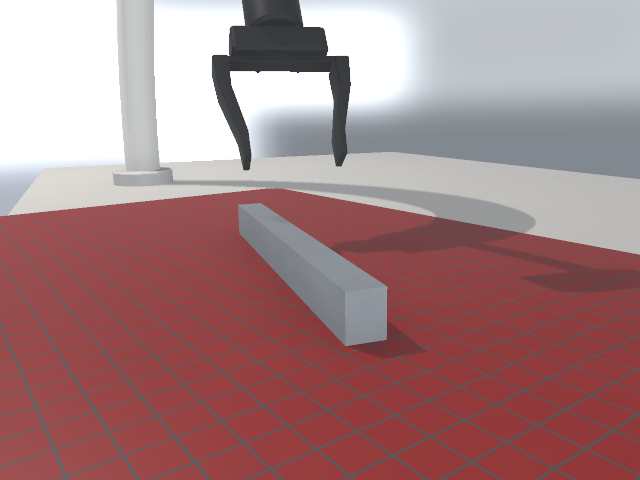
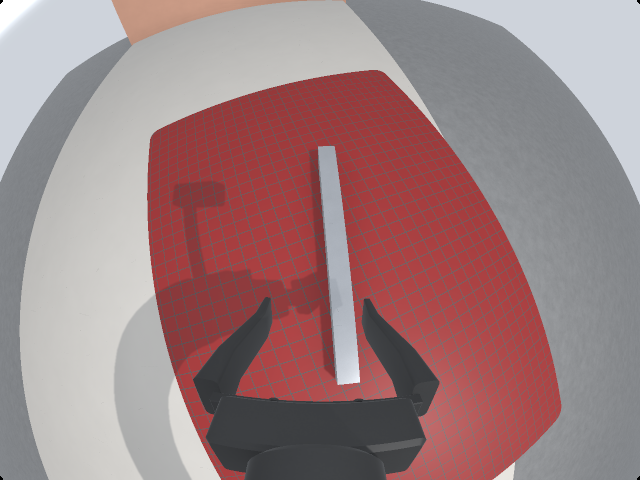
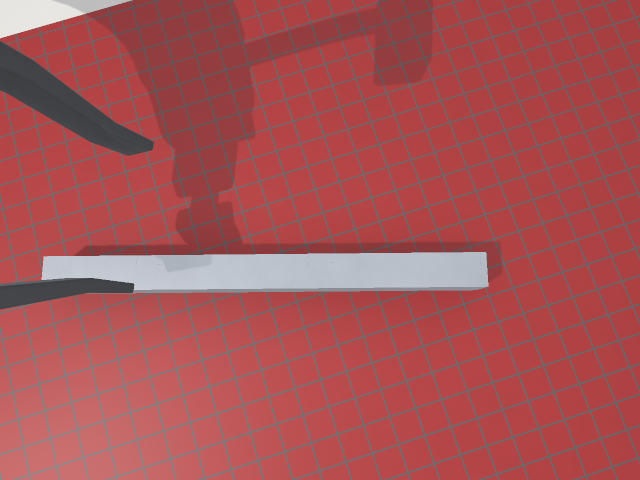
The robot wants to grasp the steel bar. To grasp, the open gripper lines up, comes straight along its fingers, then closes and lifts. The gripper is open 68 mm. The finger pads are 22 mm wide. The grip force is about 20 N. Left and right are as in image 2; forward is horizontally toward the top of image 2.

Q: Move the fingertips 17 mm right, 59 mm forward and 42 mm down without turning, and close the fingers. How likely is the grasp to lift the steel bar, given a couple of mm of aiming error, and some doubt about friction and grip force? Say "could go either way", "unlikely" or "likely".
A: could go either way

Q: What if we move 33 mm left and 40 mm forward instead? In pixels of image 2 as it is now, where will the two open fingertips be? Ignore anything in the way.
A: [234, 258] and [318, 260]

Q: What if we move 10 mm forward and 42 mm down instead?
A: [280, 303] and [354, 304]
